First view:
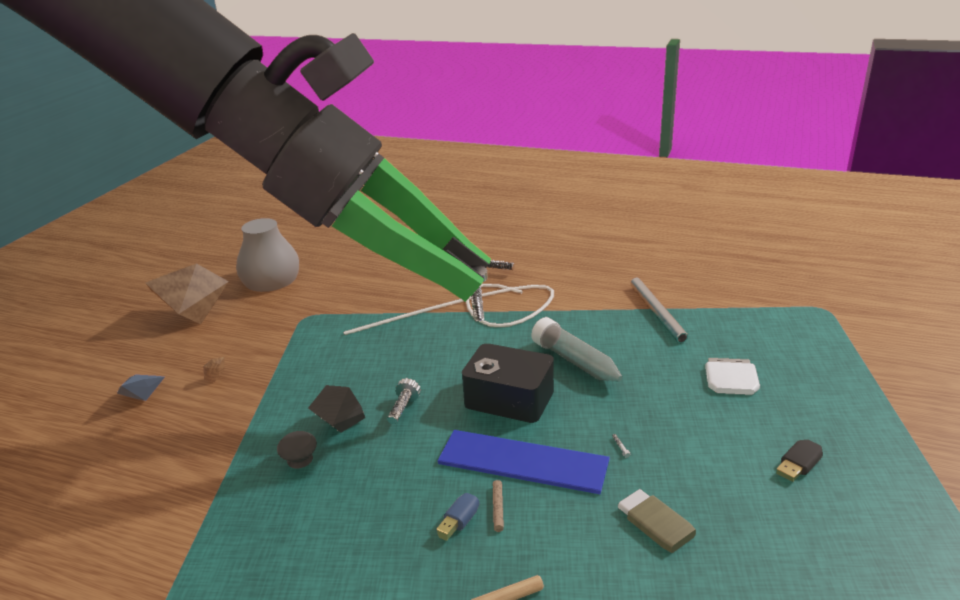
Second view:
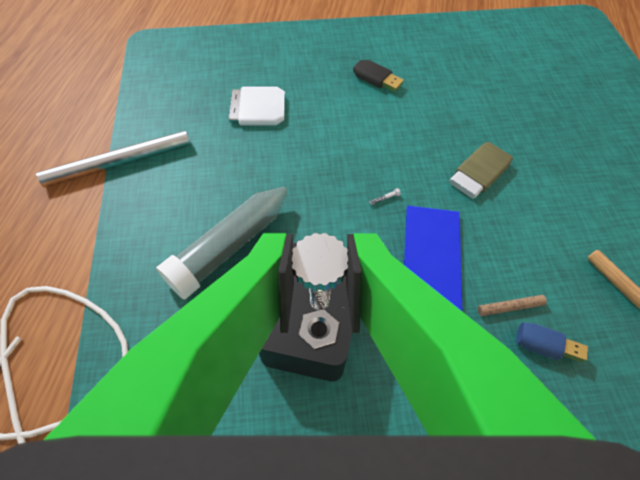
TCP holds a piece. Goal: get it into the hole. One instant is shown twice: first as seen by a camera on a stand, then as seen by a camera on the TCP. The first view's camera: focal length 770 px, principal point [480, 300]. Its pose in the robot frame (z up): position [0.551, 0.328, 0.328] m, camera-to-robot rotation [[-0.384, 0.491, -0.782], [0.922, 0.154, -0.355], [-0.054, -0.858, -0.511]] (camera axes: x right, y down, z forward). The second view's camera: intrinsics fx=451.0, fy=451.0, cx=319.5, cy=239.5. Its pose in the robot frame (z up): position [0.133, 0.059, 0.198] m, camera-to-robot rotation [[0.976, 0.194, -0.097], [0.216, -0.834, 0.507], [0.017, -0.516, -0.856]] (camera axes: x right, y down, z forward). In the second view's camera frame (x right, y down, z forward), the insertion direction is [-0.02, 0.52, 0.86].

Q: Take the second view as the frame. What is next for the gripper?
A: Swing the piece's upper end 2° away from the viewer, pivoting on its tip. Shift the piece 3.9 mm away from the viewer. Then push it straight in.
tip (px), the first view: [478, 318]
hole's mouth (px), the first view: [486, 365]
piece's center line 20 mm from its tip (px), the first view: [476, 294]
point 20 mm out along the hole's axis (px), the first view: [485, 343]
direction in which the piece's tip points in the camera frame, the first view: [0.09, 0.87, 0.49]
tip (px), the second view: [320, 301]
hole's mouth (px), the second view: [319, 327]
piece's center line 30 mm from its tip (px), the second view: [320, 269]
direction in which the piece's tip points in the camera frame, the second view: [0.00, 0.48, 0.88]
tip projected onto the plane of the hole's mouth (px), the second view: [318, 335]
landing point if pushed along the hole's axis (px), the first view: [481, 365]

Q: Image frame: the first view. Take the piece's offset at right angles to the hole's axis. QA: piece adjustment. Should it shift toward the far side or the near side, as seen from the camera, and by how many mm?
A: Near side, 1.0 mm

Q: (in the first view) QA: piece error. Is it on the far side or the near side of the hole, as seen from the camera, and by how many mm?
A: Far side, 1.0 mm
